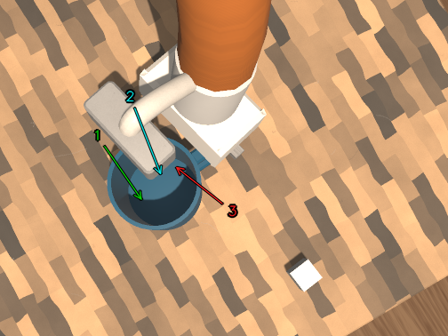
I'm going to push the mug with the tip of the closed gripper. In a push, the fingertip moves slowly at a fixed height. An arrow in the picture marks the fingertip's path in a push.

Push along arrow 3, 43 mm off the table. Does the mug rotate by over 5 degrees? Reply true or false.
true
